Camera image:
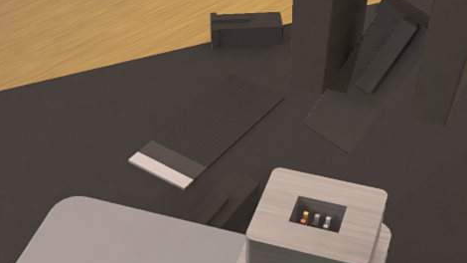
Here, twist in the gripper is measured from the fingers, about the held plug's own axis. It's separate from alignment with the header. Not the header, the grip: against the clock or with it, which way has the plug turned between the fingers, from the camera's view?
against
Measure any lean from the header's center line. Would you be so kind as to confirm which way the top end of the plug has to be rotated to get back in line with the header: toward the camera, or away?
Toward
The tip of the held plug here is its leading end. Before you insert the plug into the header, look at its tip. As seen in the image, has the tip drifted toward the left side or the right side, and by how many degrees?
The left side, 26.5 degrees
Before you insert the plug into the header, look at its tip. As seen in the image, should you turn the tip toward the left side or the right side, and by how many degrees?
The right side, 26.5 degrees
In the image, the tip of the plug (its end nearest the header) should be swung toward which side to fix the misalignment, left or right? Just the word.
right
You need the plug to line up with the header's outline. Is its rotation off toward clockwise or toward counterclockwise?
It's off toward clockwise.
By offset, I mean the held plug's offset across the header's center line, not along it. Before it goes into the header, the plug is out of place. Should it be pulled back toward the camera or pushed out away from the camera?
Pushed out
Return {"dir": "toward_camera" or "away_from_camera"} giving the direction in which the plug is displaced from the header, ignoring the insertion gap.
{"dir": "toward_camera"}
